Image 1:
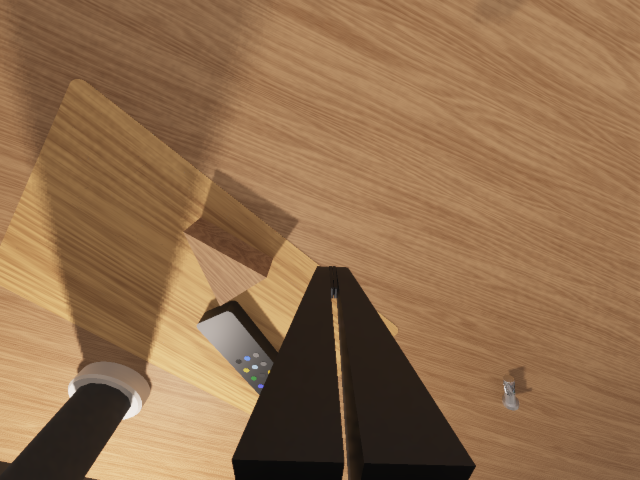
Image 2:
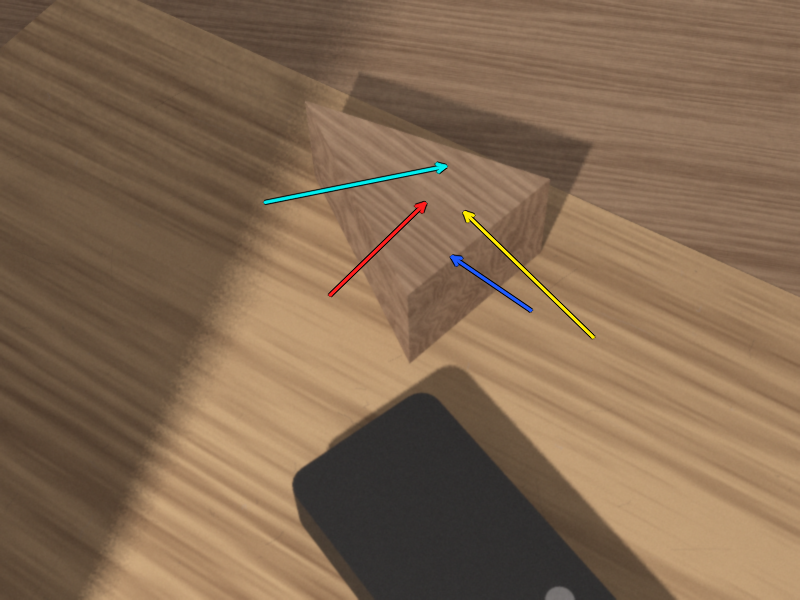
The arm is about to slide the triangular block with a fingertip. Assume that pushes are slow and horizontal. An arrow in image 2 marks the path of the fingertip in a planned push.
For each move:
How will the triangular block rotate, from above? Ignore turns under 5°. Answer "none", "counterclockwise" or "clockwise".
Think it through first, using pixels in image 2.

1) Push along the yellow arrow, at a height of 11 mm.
Center of mass: (419, 225)
Path: (593, 337) to (464, 212)
Looking along the push, its line passes 17 mm right of the center of mass.
Pushing on the right turns it counterclockwise.
Answer: counterclockwise
